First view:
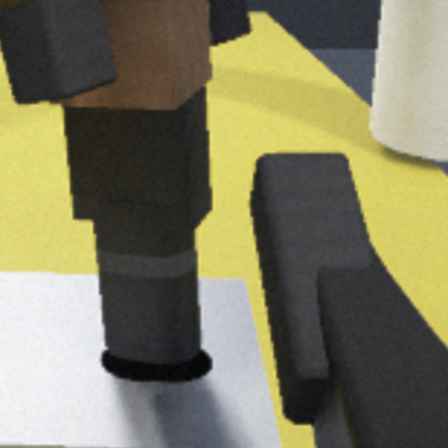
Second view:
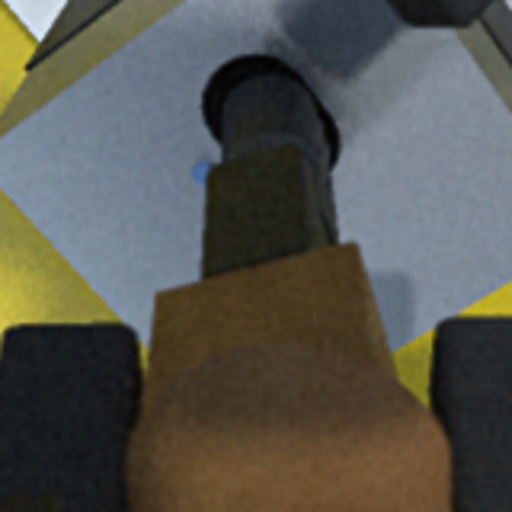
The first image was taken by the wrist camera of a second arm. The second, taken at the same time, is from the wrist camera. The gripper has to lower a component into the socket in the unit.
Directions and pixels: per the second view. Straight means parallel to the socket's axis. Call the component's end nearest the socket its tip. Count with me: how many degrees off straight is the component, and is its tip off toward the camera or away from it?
3 degrees, toward the camera.
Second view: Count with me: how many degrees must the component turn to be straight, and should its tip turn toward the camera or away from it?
3 degrees, away from the camera.
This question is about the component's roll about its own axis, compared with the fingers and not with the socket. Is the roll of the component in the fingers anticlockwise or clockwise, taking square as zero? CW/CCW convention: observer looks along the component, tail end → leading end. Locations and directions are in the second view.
anticlockwise
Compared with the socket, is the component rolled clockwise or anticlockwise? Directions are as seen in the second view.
clockwise
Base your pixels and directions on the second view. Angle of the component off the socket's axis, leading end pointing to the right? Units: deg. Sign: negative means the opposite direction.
-4
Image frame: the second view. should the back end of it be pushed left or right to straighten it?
left
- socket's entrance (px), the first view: [156, 360]
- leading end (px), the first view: [152, 345]
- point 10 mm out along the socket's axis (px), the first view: [158, 287]
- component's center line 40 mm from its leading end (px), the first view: [128, 26]
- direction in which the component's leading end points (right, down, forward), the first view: [0.08, 0.95, 0.29]
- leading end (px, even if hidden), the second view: [277, 137]
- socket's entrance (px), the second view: [271, 125]
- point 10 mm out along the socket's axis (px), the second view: [265, 171]
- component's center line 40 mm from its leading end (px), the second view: [289, 428]
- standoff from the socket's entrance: 2.3 mm
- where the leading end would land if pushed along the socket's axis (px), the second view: [278, 127]
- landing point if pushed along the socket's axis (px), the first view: [152, 361]
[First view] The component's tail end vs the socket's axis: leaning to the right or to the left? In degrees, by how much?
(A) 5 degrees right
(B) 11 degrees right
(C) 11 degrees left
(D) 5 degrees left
D
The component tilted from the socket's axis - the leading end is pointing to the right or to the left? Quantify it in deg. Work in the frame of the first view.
right, 5 degrees
